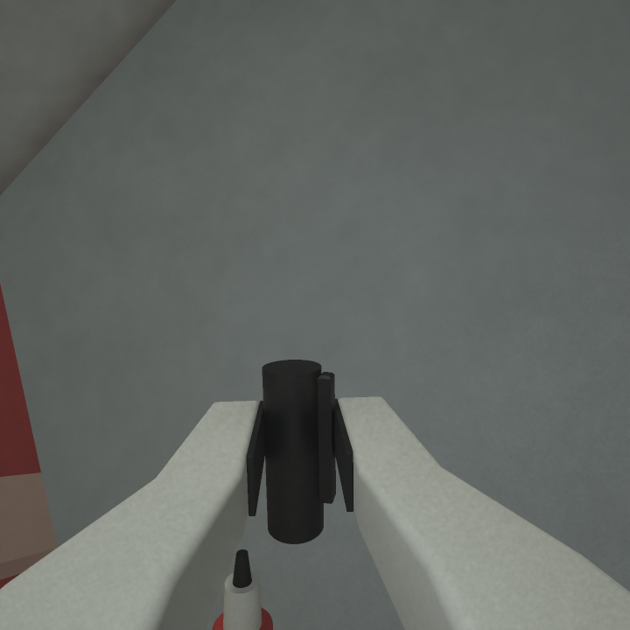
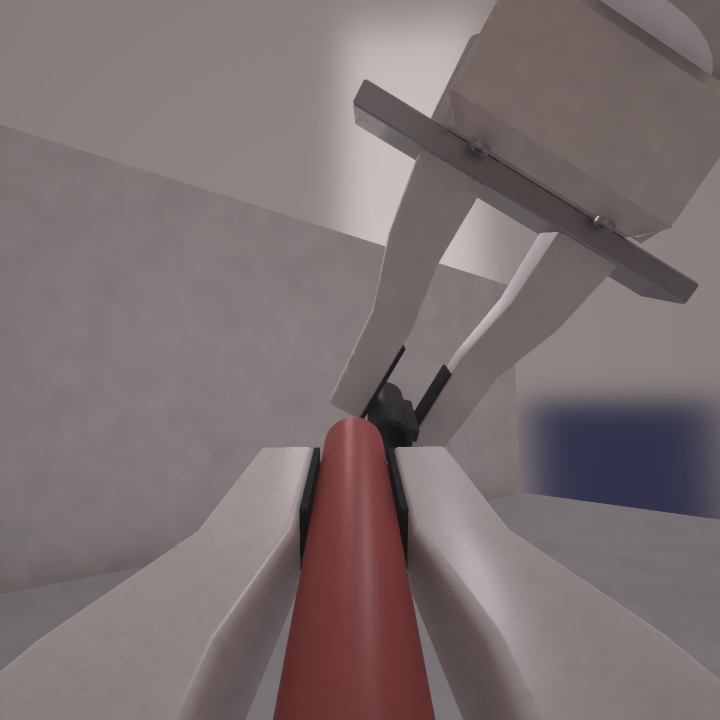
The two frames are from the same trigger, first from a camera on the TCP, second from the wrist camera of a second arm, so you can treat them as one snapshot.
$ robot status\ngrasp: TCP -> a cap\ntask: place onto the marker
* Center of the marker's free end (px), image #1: (242, 552)
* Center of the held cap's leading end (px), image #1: (295, 526)
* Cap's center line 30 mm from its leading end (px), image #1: (292, 377)
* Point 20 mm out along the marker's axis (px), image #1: (241, 451)
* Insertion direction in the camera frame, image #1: [0.00, 1.00, 0.05]
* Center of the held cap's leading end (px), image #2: (390, 441)
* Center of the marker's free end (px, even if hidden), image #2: (353, 424)
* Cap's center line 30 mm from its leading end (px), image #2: (385, 401)
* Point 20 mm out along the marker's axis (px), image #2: (353, 403)
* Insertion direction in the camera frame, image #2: [0.01, 0.15, -0.99]
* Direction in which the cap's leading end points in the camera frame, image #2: [-0.01, 0.24, -0.97]
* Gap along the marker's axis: 5 mm
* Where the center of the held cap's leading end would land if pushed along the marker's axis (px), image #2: (391, 447)
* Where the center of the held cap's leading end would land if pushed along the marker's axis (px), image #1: (295, 549)
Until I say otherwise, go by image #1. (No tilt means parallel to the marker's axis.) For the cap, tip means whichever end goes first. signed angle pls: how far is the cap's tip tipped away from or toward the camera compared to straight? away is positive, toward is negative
+5°
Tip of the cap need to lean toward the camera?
Yes
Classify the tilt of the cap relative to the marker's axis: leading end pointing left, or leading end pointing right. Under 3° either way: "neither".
neither
